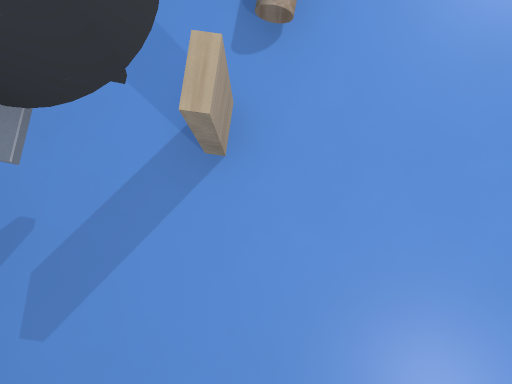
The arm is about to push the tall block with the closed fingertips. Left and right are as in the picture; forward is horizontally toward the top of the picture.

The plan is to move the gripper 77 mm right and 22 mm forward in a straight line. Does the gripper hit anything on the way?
Yes.
